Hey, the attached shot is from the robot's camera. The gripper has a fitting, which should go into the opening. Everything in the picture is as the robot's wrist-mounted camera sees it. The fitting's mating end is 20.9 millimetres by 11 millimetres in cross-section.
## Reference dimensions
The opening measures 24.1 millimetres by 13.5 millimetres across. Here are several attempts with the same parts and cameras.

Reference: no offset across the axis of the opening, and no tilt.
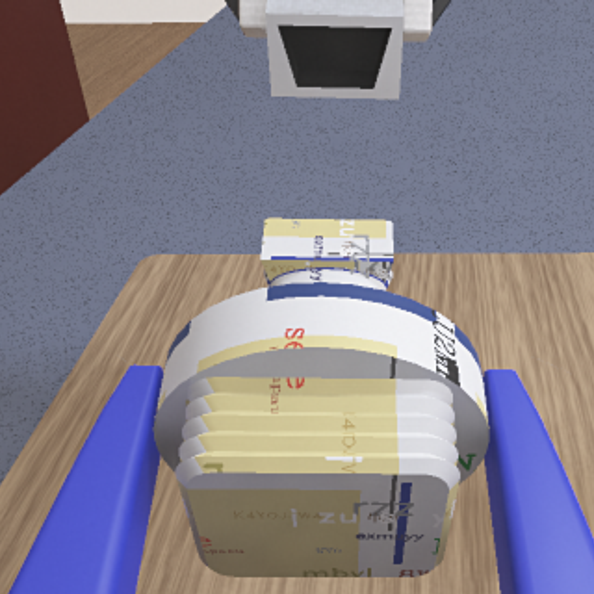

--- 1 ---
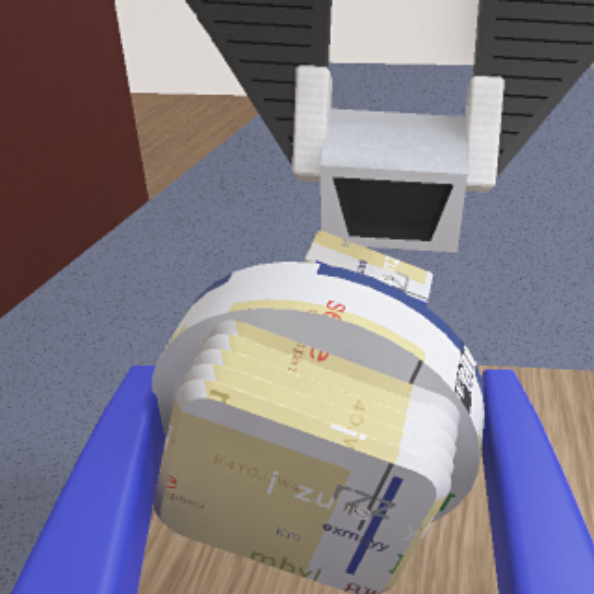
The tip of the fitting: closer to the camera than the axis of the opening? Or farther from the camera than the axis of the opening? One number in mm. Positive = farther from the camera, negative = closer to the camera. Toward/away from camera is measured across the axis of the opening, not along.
-4.7
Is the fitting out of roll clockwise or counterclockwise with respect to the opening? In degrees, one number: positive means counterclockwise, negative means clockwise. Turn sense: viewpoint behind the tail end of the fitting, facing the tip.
-16

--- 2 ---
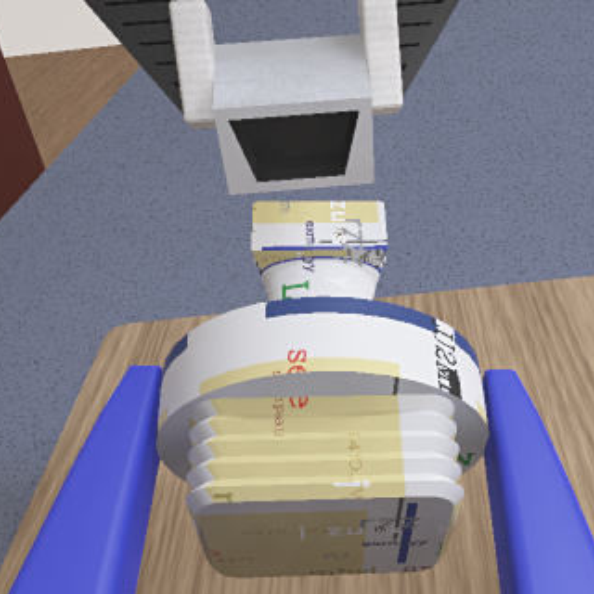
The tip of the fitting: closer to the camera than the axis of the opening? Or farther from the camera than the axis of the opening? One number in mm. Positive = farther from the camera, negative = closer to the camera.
-3.4
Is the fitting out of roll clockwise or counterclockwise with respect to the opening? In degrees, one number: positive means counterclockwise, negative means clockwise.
-3

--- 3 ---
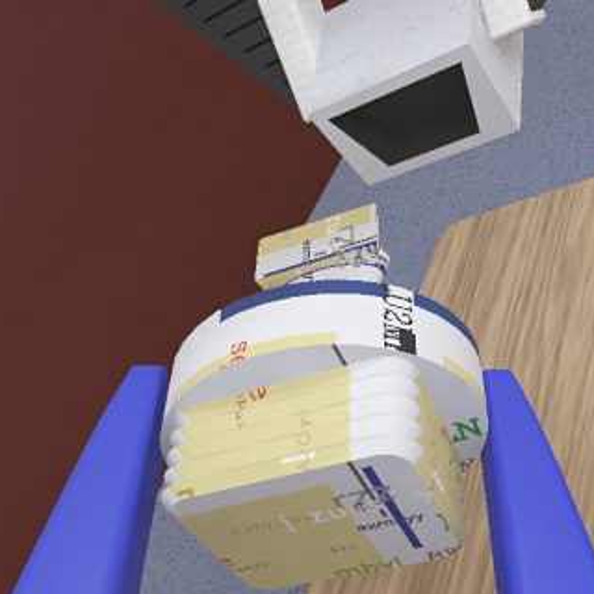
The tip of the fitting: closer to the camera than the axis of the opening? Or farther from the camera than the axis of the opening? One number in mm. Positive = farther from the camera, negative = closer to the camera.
16.0
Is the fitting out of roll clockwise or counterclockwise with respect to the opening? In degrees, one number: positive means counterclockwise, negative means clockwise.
-12

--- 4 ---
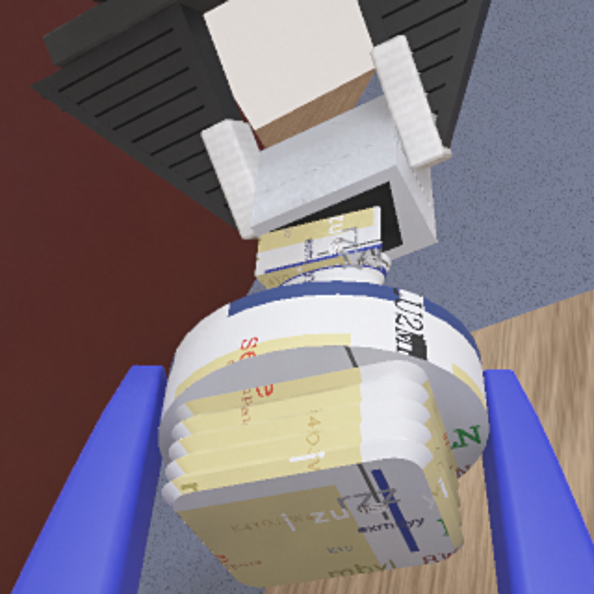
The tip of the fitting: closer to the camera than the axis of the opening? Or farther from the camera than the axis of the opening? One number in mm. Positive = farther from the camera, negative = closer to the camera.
-4.9
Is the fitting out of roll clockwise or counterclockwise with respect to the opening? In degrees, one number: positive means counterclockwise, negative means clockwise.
-10

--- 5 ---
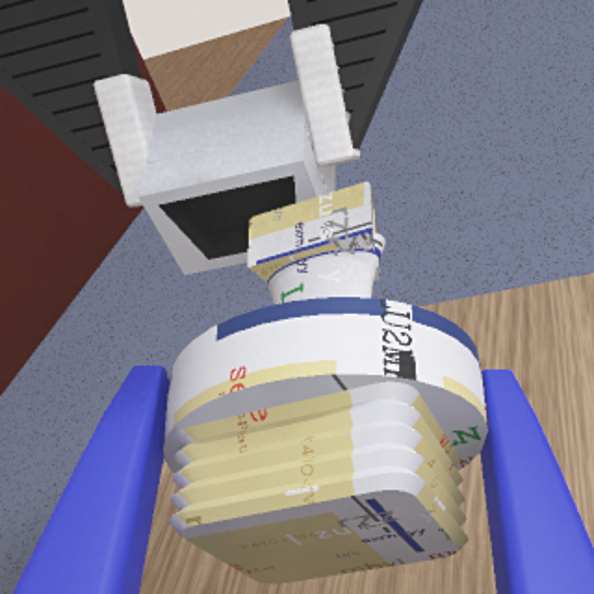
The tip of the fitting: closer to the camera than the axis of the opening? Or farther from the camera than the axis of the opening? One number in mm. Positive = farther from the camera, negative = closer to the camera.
-6.5
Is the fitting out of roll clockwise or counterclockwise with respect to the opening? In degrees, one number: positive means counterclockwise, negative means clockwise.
7
